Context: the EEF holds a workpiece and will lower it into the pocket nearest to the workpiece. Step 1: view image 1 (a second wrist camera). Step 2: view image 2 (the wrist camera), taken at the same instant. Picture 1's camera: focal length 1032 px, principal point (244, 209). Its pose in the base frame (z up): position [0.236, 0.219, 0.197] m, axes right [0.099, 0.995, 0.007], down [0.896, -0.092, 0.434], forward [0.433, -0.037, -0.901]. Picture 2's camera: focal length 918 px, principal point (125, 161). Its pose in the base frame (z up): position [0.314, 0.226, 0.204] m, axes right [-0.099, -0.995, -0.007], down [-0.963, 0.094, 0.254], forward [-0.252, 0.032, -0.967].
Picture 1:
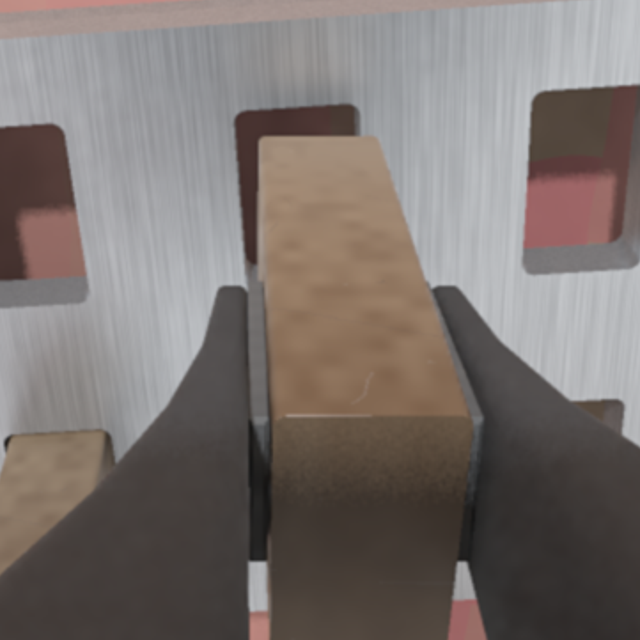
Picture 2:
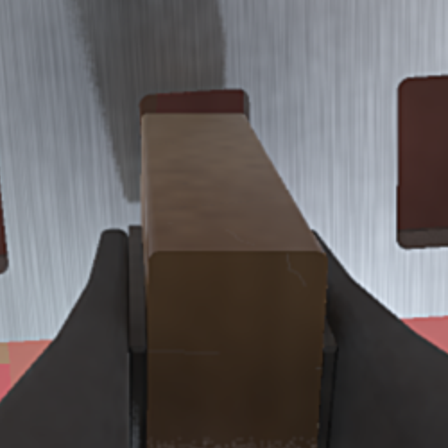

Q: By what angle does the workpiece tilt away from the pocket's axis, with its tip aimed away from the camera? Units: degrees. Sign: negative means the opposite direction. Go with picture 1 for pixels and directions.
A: 0

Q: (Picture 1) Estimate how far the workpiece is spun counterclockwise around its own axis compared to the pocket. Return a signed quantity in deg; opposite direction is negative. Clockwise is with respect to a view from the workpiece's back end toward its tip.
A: -4

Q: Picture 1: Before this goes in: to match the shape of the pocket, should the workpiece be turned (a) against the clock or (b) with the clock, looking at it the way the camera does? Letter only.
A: a

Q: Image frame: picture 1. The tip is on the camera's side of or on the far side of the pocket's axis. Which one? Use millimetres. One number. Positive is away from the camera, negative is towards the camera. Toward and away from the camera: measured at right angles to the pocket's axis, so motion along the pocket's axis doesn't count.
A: 0

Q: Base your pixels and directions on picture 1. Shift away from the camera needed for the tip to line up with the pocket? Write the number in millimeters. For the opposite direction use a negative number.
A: 0
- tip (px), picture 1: (316, 229)
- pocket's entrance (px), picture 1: (300, 202)
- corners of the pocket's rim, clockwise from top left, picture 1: (232, 111), (360, 102), (364, 285), (246, 293)
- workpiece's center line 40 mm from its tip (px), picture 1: (359, 513)
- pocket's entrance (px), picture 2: (197, 178)
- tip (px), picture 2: (192, 200)
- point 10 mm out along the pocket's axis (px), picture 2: (204, 203)
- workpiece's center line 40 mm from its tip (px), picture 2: (229, 370)
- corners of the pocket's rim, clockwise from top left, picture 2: (138, 94), (249, 87), (254, 259), (149, 265)
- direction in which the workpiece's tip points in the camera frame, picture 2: [0.01, -0.25, 0.97]
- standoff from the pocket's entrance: 7 mm
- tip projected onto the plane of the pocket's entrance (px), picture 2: (188, 182)
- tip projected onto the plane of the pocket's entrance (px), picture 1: (311, 198)
